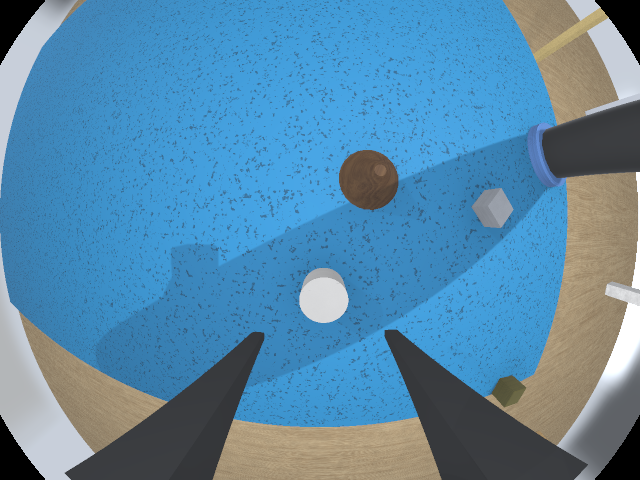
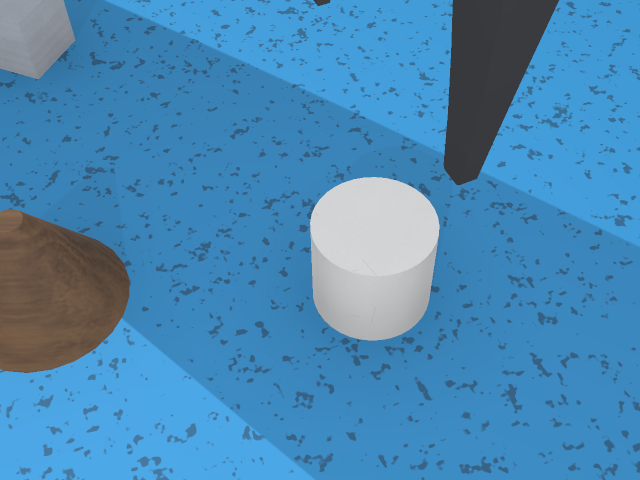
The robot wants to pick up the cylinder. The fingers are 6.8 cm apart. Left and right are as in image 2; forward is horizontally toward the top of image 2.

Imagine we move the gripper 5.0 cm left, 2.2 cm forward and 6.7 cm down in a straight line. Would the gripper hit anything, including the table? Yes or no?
No
